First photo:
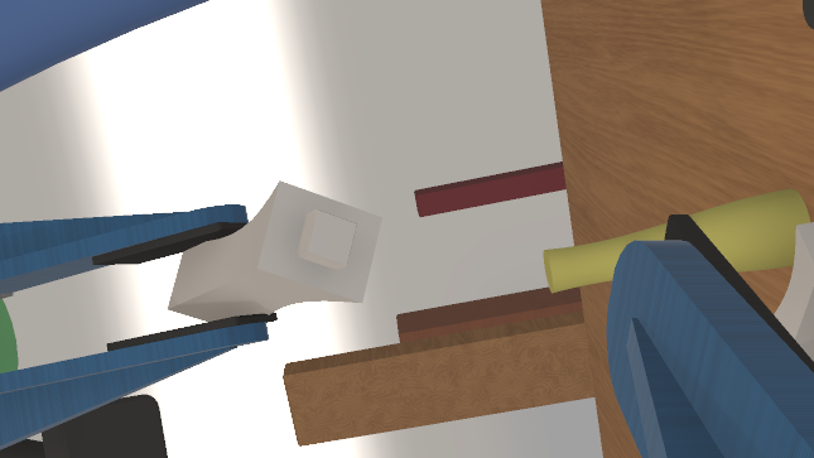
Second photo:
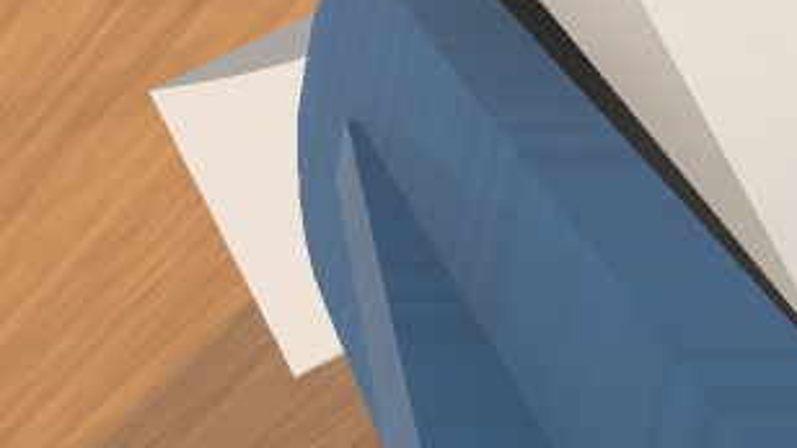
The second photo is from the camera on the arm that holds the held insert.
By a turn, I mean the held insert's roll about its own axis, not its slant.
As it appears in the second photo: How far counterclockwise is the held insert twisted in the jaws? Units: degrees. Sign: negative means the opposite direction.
+25

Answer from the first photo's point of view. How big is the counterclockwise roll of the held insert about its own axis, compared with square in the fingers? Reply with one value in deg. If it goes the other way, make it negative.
-25

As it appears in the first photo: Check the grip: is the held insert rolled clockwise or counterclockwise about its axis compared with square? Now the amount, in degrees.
clockwise, 25°

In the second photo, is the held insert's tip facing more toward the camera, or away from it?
away
